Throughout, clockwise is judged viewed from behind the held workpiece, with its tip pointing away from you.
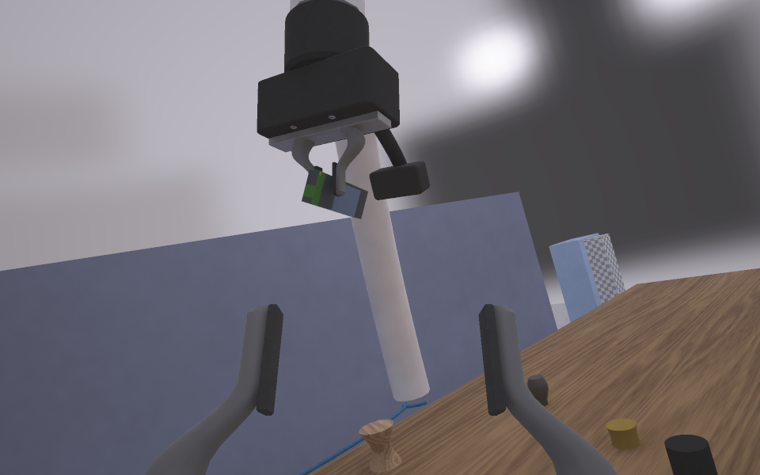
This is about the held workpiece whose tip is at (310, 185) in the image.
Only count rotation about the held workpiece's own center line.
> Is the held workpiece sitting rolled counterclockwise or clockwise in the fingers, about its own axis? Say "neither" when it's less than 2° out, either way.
counterclockwise
